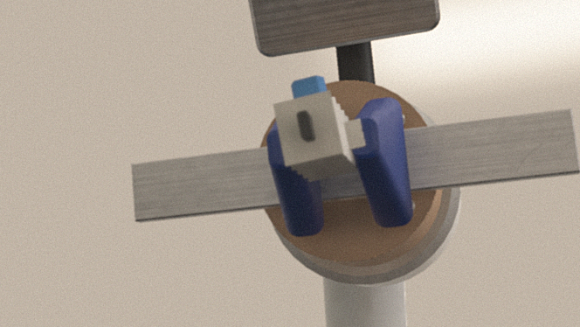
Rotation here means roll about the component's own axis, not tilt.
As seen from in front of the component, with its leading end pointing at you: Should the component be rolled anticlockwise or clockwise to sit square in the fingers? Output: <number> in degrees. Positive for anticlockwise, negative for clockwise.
-6
